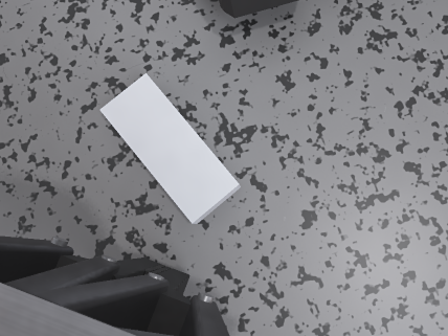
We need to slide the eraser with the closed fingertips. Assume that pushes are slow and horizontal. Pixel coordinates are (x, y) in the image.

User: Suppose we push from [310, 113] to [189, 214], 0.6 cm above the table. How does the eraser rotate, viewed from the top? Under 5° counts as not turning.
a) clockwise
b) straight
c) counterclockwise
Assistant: a
